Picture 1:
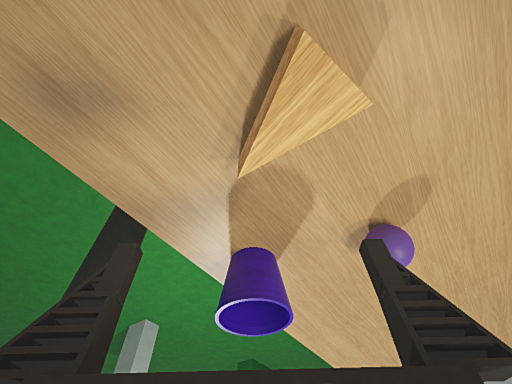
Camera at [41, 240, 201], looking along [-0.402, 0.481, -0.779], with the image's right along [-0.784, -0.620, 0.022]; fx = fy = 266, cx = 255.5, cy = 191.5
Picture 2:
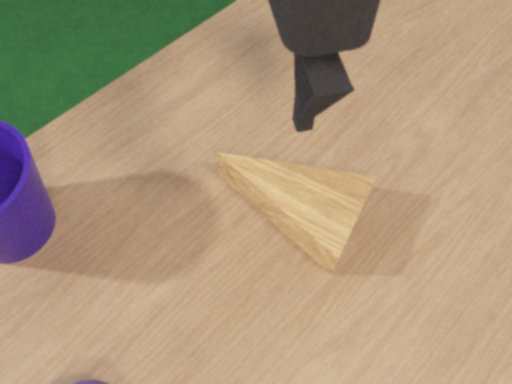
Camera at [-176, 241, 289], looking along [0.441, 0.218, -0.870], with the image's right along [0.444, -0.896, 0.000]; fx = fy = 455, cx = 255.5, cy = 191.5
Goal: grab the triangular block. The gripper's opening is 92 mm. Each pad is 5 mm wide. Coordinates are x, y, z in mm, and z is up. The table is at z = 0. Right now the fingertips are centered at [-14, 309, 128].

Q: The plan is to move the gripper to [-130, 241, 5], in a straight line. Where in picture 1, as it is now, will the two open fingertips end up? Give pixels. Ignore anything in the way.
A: [356, 143] and [465, 142]

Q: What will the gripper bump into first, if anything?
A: Nothing

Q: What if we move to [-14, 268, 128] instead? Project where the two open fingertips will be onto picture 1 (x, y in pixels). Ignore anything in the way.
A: [190, 186] and [453, 183]

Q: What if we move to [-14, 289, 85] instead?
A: [184, 160] and [365, 158]

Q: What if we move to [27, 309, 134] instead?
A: [19, 216] and [291, 213]

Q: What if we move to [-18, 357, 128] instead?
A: [111, 300] and [291, 296]
